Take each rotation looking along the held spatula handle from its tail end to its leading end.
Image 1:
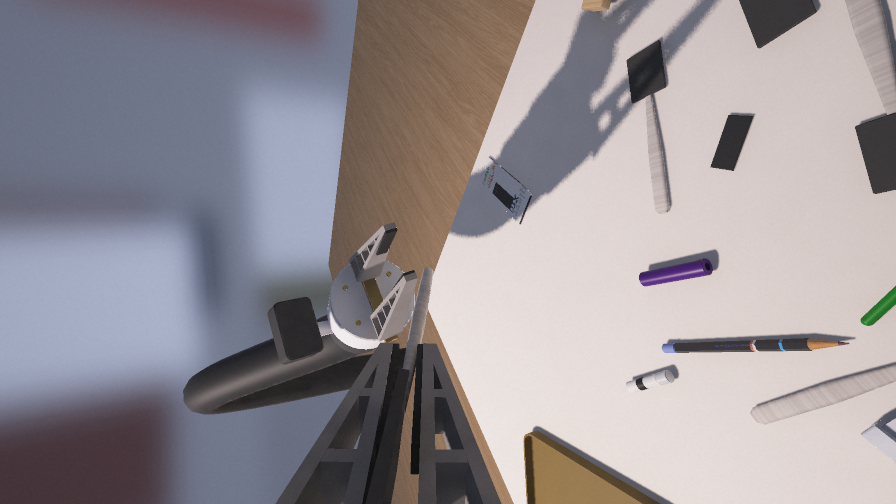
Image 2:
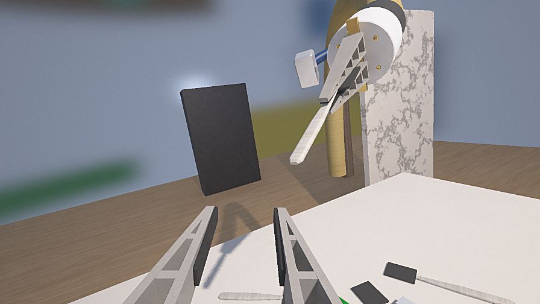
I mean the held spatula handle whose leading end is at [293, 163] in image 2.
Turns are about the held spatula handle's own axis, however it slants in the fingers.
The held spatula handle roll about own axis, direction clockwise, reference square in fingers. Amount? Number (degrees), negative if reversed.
5

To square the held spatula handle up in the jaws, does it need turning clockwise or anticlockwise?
anticlockwise
